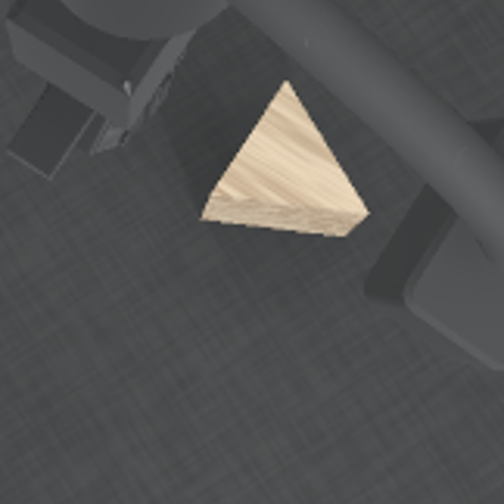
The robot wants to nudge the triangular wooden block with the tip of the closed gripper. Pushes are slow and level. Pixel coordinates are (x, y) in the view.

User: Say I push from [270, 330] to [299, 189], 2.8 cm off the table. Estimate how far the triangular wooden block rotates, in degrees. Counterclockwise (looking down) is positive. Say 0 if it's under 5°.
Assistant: 29
